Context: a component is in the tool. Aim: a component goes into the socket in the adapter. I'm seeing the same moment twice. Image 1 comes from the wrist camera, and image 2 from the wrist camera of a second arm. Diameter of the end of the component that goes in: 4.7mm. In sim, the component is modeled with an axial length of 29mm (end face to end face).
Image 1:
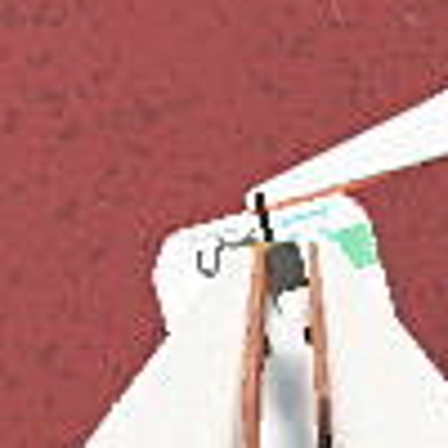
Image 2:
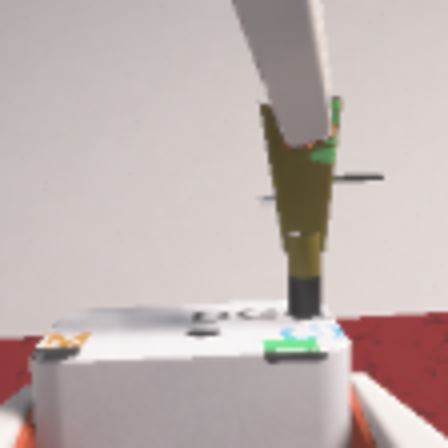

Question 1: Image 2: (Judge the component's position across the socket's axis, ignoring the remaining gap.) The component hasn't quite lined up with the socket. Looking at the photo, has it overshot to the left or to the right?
It has overshot to the right.
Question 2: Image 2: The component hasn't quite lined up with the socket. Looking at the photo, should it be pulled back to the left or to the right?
It should be pulled back to the left.
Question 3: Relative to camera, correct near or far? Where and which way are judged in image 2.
Near
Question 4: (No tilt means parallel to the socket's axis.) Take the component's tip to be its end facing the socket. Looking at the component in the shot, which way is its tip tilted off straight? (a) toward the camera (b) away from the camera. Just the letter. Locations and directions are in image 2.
b
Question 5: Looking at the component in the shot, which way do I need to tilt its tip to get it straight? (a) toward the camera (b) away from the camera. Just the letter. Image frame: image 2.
a
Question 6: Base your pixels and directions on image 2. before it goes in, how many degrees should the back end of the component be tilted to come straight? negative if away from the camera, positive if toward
-7°
